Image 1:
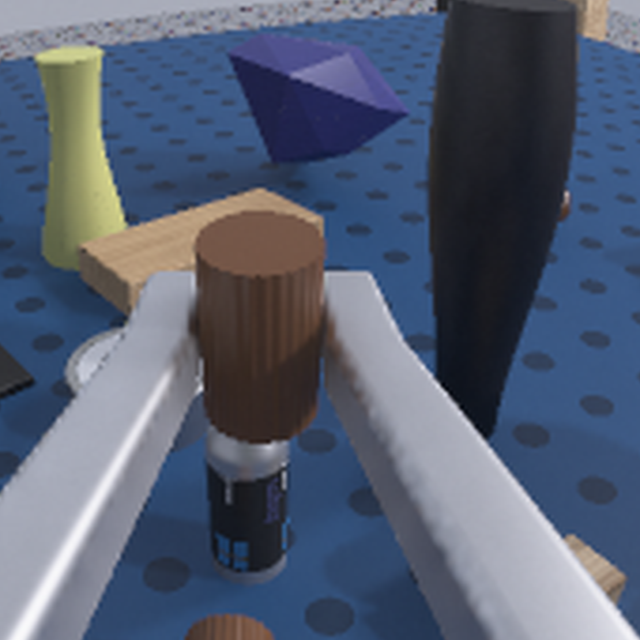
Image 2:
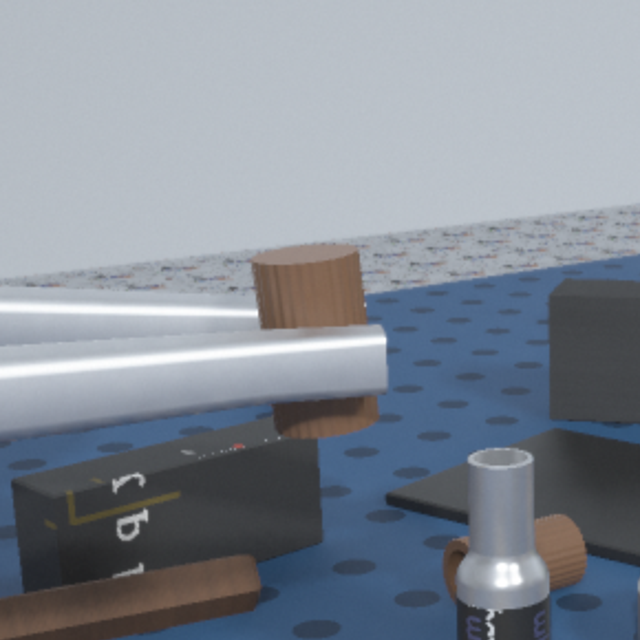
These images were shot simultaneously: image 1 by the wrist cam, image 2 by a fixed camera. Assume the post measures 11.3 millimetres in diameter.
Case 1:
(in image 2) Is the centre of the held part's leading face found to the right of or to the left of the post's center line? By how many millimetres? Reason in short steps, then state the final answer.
Leading end at [327, 422], post at [500, 457]
Gap along the axis ≈ 9.1 mm
Pushed straight on, it lands at [330, 476]
Its miss has a component of 170.8 px to the left
Scale that way ≈ 6.05 px/mm
Offset = 170.8 / 6.05 = 28.2 mm
Answer: Left, 28.2 mm

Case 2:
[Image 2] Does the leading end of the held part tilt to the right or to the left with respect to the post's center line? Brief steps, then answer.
Leading end at [327, 422]
20 mm back along its center line: [311, 302]
If it were straight, that would be at [321, 301]
The difference has a component of 9.9 px to the left
At about 6.45 px/mm, that's 9.9 / 6.45 = 1.5 mm
Its top leans asin(1.5 / 20) = 4° that way, so its leading end points to the right
Answer: Right

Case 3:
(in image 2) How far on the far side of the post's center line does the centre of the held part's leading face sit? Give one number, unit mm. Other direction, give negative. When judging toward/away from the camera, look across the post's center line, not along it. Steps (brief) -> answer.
Image 2: leading end at [327, 422], post at [500, 457]
Image 1: leading end at [261, 405], post at [244, 348]
Let g be the gap along the axis, d the offset away from image 2's camera, and s the offset to the right in image 2
s ≈ -28.2 mm
In image 2 it looks 6.2 mm out along the axis: 0.95 g + 0.3 d + 0.02 s = 6.2
In image 1 it looks 2.2 mm across the axis (right is positive): -0.99 d + 0.16 s = 2.2
Solving: g = 9.3 mm, d = -6.8 mm
Answer: -6.8
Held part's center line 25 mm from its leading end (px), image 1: [259, 259]
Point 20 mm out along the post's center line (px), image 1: [243, 249]
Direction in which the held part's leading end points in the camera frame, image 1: [0.00, 0.85, 0.53]
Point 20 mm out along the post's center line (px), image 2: [498, 343]
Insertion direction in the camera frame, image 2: [-0.01, 0.96, 0.29]
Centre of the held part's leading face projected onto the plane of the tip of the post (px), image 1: [261, 452]
